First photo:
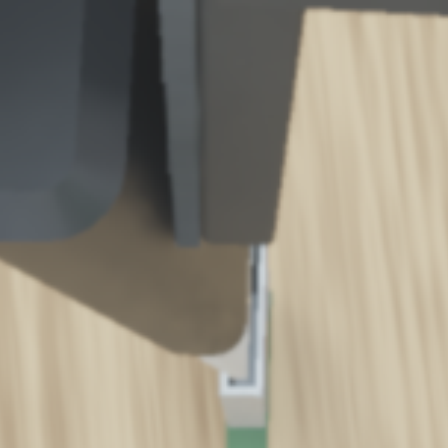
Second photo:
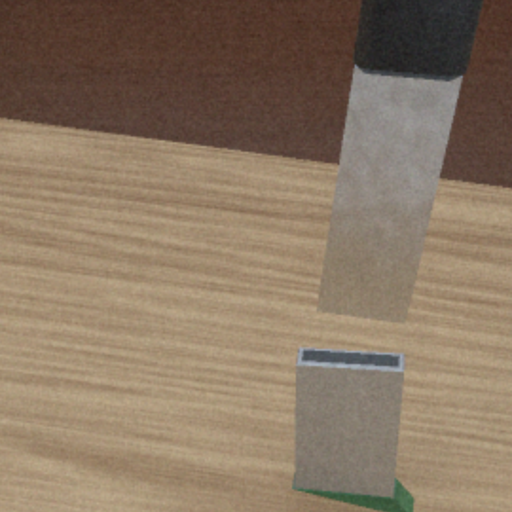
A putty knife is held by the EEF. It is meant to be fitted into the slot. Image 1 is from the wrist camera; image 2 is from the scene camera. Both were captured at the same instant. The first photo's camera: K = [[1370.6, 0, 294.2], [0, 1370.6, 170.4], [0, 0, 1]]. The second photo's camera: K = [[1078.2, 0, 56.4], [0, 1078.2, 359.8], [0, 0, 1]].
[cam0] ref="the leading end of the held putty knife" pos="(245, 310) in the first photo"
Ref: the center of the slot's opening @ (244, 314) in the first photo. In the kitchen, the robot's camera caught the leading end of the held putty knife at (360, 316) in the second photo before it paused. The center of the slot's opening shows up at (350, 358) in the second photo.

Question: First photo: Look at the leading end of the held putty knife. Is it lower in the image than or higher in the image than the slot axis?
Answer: lower
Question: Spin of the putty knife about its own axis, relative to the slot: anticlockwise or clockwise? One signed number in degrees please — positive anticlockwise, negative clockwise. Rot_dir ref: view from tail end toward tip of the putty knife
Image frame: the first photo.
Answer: -1
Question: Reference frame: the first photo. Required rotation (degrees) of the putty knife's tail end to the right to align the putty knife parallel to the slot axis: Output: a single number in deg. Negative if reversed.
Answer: 3
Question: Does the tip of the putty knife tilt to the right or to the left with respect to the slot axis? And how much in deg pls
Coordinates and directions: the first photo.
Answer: 3° right
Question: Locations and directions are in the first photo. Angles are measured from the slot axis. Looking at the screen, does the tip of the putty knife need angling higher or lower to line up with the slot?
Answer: Lower
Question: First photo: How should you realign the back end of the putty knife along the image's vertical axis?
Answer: Tilt it up
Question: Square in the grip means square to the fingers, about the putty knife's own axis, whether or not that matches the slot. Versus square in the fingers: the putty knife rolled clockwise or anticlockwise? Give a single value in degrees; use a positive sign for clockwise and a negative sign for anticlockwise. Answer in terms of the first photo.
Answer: -1
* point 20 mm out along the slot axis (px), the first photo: (241, 288)
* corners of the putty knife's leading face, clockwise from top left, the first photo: (244, 243), (252, 243), (246, 379), (239, 379)
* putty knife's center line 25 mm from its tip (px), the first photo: (232, 292)
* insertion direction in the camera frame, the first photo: [-0.01, 0.30, 0.95]
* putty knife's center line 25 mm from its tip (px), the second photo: (376, 230)
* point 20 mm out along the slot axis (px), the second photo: (353, 291)
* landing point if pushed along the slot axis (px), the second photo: (358, 357)
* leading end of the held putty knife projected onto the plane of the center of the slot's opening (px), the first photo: (247, 326)
